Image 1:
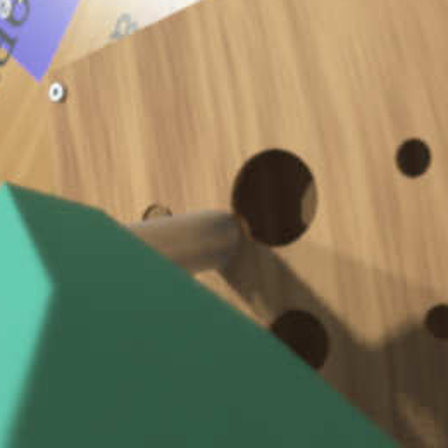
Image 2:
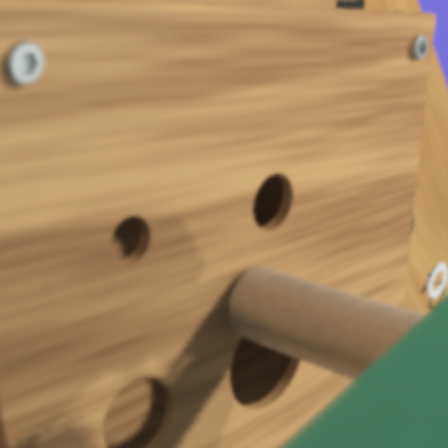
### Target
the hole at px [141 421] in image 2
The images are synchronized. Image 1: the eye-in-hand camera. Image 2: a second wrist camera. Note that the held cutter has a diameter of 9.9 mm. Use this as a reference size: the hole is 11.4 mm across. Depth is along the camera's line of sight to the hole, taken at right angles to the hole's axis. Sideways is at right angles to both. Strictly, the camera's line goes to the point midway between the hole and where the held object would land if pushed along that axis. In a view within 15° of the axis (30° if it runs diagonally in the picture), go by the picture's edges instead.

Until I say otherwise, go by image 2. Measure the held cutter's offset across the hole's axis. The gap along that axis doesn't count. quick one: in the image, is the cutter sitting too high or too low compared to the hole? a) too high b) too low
a
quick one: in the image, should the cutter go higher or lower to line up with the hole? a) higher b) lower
b
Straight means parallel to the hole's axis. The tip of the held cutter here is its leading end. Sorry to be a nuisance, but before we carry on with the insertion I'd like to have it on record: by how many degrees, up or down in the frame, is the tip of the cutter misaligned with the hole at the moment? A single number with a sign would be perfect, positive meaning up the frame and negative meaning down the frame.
-2.6°
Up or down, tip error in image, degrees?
Down 2.6°
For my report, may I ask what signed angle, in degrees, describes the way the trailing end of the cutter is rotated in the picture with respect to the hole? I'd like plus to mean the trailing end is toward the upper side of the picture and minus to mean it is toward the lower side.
+2.6°
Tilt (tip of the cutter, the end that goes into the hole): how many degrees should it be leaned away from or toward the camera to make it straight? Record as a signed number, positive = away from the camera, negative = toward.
-6.0°
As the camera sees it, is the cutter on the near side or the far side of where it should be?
the far side
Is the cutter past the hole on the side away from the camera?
Yes
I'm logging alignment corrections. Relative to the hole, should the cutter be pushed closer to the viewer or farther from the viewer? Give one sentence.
It should be pushed closer to the viewer.
